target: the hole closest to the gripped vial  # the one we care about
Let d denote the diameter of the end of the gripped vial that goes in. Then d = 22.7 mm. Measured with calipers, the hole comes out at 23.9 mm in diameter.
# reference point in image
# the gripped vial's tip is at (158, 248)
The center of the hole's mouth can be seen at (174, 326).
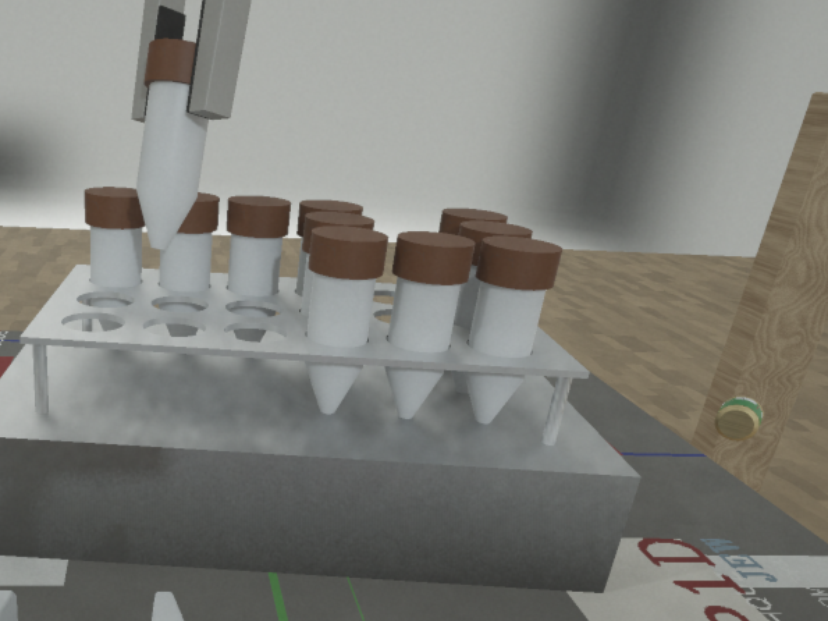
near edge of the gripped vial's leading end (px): (158, 248)
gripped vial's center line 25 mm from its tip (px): (168, 179)
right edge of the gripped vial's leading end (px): (166, 250)
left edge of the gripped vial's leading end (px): (151, 247)
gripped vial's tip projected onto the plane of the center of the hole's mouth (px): (156, 319)
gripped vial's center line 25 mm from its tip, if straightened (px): (160, 179)
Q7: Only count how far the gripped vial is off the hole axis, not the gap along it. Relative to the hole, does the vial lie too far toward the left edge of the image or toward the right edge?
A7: It lies too far toward the left edge.
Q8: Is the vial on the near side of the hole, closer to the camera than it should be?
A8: No
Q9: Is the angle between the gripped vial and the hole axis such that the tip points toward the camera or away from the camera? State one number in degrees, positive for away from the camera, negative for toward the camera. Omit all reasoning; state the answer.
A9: -14
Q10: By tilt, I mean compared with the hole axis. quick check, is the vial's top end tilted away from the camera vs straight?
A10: yes
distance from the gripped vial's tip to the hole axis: 10.7 mm
